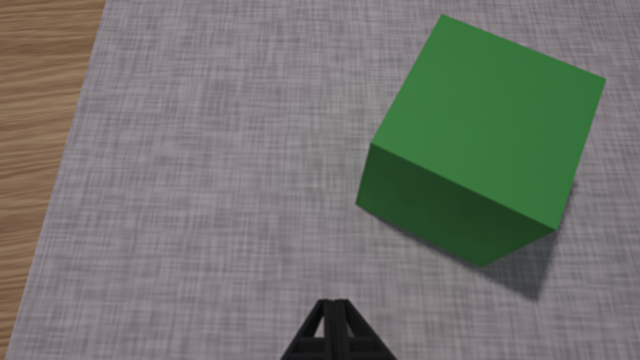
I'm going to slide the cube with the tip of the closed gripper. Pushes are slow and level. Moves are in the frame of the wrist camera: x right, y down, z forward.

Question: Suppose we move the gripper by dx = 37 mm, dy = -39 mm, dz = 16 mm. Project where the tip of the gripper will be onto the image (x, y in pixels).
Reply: [429, 190]

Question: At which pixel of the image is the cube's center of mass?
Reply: [463, 150]

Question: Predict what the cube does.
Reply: It slides along with almost no turn.
